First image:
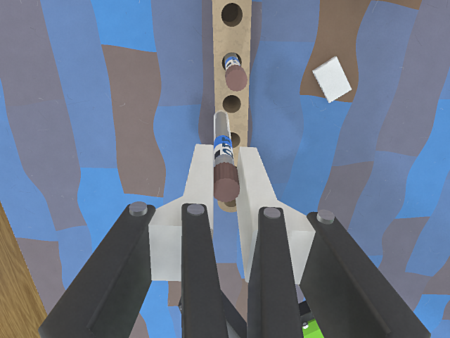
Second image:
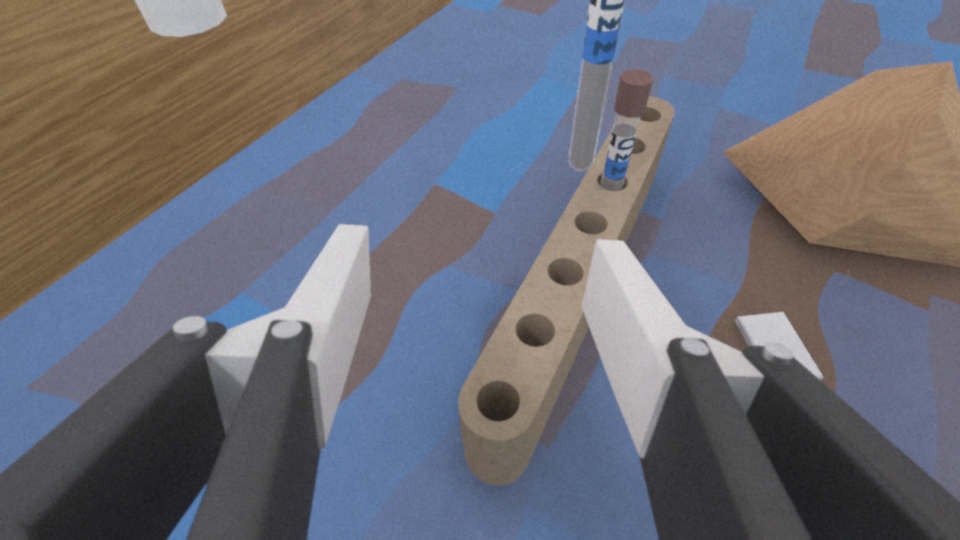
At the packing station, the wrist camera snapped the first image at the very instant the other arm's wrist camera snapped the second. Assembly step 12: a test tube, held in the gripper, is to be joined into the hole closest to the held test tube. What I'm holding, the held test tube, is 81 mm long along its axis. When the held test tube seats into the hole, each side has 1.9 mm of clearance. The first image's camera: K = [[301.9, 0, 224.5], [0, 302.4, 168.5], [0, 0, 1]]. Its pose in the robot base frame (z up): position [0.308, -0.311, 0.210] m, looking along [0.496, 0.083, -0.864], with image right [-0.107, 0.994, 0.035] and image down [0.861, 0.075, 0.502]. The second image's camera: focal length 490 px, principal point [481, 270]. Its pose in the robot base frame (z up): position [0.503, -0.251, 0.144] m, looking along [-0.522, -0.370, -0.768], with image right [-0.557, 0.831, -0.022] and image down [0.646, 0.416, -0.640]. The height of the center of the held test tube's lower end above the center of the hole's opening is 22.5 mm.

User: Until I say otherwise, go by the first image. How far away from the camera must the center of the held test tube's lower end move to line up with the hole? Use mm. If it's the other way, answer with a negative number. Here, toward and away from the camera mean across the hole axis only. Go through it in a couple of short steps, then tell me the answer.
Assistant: The first image: leading end at [220, 115], hole at [231, 104]
The second image: leading end at [579, 168], hole at [590, 222]
Let g be the gap along the axis, d the offset away from the first image's camera, and s the offset to the right in the first image
s ≈ -7.7 mm
In the first image it looks 5.3 mm out along the axis: 0.31 g + 0.95 d + 0.06 s = 5.3
In the second image it looks 17.7 mm out along the axis: 0.72 g - 0.69 d - 0.06 s = 17.7
Solving: g = 22.7 mm, d = -1.3 mm
Answer: 1.3
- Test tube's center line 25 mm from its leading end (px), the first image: [221, 131]
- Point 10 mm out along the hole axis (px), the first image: [232, 109]
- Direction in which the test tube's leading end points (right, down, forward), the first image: [-0.03, -0.50, 0.86]
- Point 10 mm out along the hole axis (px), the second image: [595, 203]
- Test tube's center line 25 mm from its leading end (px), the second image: [590, 104]
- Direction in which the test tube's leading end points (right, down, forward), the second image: [0.02, 0.64, 0.77]
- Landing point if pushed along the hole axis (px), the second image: [571, 215]
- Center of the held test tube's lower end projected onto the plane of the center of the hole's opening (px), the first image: [220, 103]

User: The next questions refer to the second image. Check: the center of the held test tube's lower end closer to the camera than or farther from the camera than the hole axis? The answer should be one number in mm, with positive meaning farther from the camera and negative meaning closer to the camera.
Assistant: 2.3
